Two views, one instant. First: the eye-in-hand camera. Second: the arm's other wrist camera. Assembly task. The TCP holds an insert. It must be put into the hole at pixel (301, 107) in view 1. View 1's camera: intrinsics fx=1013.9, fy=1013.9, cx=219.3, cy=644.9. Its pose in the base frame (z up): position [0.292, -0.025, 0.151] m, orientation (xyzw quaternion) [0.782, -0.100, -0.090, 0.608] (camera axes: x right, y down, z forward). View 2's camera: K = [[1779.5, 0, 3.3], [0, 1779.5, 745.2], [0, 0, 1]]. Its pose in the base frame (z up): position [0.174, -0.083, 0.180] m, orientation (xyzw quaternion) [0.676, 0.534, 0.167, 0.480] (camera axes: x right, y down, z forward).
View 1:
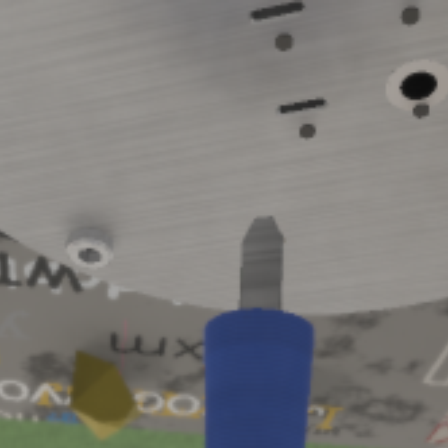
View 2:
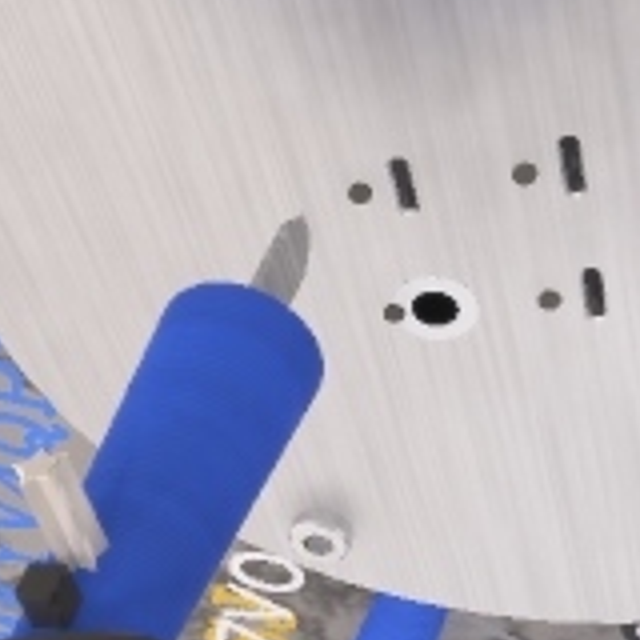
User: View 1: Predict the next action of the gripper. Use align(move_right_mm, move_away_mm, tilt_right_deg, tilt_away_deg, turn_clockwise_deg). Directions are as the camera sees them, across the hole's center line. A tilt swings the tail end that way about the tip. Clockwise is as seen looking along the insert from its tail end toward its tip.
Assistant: align(4.6, -6.0, 2, -8, 1)

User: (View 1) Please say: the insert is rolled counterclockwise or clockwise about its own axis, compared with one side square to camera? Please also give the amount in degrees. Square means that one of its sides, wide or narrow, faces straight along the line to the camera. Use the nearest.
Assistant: Counterclockwise, 15.2 degrees
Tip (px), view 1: (263, 218)
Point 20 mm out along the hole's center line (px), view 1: (301, 252)
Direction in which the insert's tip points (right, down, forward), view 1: [0.04, -0.99, 0.11]
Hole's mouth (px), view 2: (403, 186)
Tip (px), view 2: (305, 227)
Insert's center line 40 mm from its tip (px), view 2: (116, 591)
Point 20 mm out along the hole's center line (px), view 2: (358, 355)
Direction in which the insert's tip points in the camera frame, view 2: [0.41, -0.78, 0.46]
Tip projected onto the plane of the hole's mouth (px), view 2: (331, 139)
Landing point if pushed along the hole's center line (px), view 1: (264, 144)
